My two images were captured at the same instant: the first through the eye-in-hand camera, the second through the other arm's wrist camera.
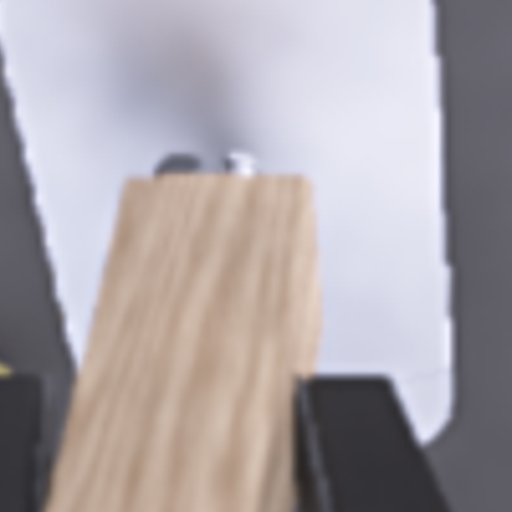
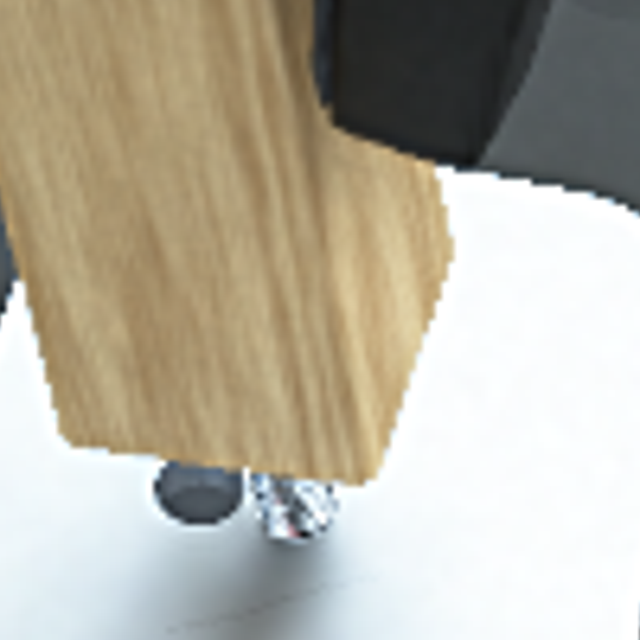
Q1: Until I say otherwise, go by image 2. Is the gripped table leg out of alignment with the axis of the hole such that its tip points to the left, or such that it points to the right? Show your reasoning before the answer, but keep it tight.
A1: Tip at [299, 510]
30 mm back along its center line: [231, 216]
If it were straight, that would be at [302, 246]
The difference has a component of 69.9 px to the left
At about 16.05 px/mm, that's 69.9 / 16.05 = 4.4 mm
Its tail end leans asin(4.4 / 30) = 8° that way, so its tip points to the right
So: Right
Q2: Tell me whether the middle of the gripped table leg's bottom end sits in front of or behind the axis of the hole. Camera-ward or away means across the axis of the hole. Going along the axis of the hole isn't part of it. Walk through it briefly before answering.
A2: Image 2: tip at [299, 510], hole at [199, 487]
Image 1: tip at [240, 173], hole at [180, 174]
Let g be the gap along the axis, d the offset away from image 2's camera, and s the offset to the right in image 2
s ≈ 7.5 mm
In image 2 it looks -2.2 mm out along the axis: 0.55 g + 0.83 d - 0.04 s = -2.2
In image 1 it looks 0.1 mm out along the axis: 0.55 g - 0.77 d - 0.32 s = 0.1
Solving: g = 0.7 mm, d = -2.8 mm
So: In front
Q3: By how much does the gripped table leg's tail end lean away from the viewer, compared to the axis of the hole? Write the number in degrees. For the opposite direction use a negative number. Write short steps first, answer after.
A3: Tip at [299, 510]
30 mm back along its center line: [231, 216]
If it were straight, that would be at [302, 246]
The difference has a component of 36.7 px away from the viewer
At about 12.42 px/mm, that's 36.7 / 12.42 = 3.0 mm
Its tail end leans asin(3.0 / 30) = 6° that way, so its tip points toward the viewer
So: 6
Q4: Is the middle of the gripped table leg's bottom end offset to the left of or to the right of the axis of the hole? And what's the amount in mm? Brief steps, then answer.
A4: Tip at [299, 510], hole at [199, 487]
Gap along the axis ≈ 0.6 mm
Pushed straight in, it lands at [299, 515]
Its miss has a component of 99.0 px to the right
Scale that way ≈ 13.28 px/mm
Offset = 99.0 / 13.28 = 7.5 mm
So: 7.5 mm right
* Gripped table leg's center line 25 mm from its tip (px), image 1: [217, 288]
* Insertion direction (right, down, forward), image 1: [0.03, -0.46, 0.89]
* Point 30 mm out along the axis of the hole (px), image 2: [181, 221]
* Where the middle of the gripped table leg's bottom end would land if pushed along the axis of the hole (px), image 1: [239, 170]
